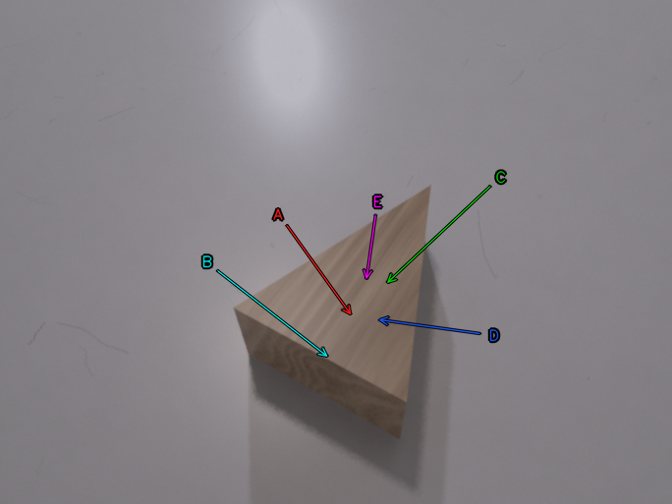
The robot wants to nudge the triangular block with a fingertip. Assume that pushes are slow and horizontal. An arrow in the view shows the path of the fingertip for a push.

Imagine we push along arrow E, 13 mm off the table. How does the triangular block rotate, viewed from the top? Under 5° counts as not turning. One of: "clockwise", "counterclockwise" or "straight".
clockwise
